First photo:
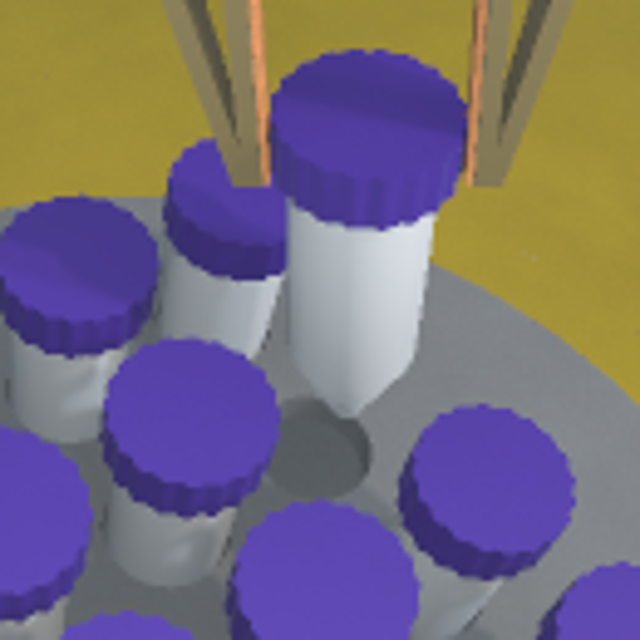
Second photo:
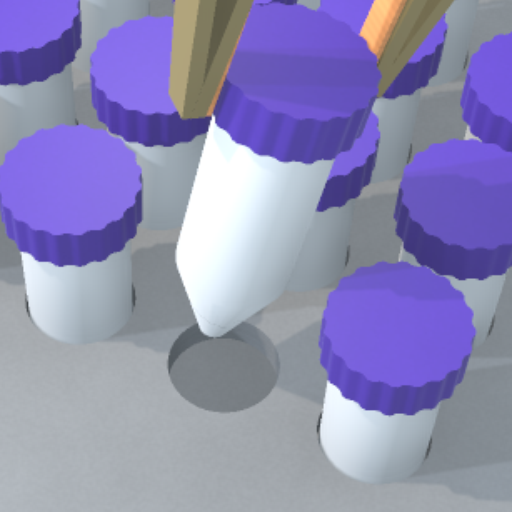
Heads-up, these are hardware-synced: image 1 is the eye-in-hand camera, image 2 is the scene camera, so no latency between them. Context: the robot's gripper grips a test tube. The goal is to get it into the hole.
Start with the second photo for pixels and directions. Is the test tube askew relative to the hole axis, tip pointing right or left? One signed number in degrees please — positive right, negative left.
-10

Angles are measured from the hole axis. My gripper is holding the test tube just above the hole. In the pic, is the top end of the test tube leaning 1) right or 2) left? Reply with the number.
1

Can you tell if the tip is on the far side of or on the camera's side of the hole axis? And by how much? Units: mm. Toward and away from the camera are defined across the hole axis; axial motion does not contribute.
1 mm to the camera's side

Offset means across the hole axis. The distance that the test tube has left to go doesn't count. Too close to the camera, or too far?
Too close.

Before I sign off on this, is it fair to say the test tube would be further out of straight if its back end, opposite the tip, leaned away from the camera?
Yes

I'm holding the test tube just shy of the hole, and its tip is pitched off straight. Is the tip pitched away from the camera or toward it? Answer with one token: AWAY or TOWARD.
TOWARD
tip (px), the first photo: (345, 405)
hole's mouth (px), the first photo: (313, 447)
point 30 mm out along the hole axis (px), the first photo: (355, 340)
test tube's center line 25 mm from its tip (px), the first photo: (353, 304)
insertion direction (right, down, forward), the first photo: [-0.24, 0.58, 0.77]
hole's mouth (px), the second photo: (223, 364)
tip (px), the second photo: (212, 326)
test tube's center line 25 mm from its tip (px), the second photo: (243, 230)
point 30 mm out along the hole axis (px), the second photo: (229, 264)
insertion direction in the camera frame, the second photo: [-0.05, 0.56, 0.82]
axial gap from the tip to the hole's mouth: 13 mm
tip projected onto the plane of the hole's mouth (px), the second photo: (211, 368)
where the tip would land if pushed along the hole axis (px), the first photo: (327, 449)

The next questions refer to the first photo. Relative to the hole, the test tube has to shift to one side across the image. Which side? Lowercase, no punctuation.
left

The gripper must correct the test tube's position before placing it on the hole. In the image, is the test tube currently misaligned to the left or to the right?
To the right

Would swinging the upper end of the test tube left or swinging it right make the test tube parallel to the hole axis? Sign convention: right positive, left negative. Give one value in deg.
10

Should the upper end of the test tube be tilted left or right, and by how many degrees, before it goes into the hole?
Right, 10 degrees
